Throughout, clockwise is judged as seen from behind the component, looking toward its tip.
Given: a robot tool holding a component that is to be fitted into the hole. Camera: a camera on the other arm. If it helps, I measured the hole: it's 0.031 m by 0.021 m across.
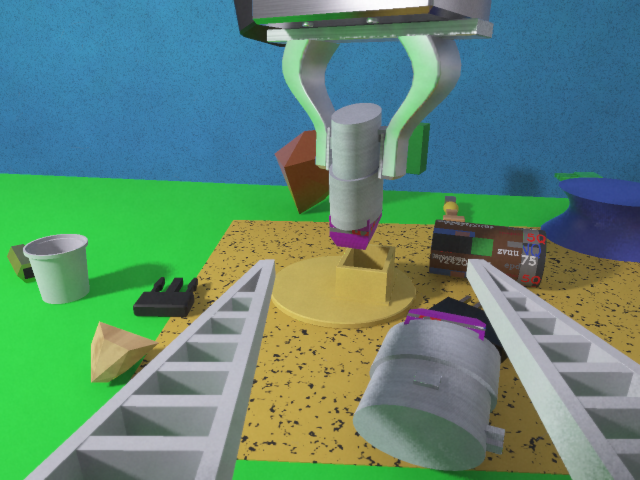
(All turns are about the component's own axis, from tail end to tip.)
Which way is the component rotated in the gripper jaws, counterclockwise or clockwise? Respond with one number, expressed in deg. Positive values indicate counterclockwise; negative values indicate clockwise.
+19
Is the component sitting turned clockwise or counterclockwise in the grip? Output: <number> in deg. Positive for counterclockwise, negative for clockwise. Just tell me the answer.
+19
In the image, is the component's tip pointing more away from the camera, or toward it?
away
